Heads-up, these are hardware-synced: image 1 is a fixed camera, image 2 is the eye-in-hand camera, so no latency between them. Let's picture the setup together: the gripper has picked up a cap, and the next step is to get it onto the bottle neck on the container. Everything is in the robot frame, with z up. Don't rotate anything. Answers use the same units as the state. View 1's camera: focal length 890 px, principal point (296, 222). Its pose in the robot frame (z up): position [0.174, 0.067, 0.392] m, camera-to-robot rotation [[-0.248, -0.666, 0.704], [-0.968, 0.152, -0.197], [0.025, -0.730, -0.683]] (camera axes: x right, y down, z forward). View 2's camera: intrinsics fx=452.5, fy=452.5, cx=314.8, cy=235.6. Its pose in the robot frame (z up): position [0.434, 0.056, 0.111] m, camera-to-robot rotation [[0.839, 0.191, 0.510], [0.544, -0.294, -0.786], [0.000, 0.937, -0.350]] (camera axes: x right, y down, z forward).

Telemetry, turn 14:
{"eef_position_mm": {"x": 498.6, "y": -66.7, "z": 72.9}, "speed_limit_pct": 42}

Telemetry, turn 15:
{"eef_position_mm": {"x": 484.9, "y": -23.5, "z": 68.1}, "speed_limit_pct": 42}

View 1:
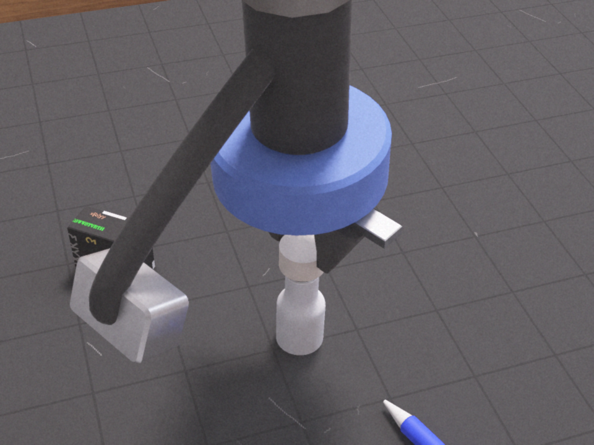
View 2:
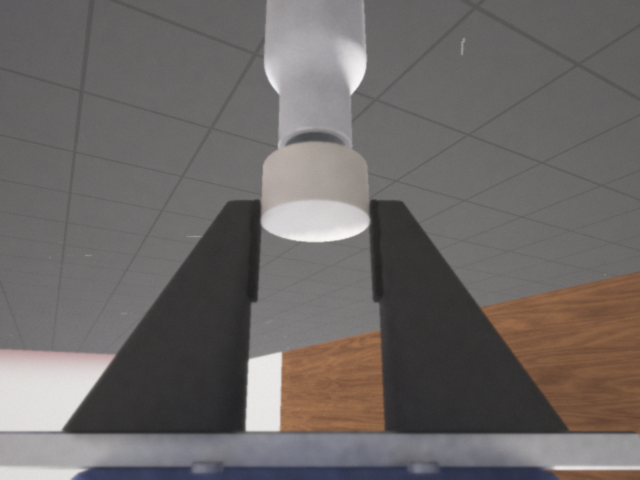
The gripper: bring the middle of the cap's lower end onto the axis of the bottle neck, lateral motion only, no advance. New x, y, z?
{"x": 485.0, "y": -23.6, "z": 68.1}
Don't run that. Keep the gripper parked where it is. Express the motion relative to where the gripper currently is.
{"x": 0.0, "y": 0.0, "z": 0.0}
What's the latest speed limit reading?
42%
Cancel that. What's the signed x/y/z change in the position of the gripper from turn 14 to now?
{"x": -13.7, "y": 43.2, "z": -4.8}
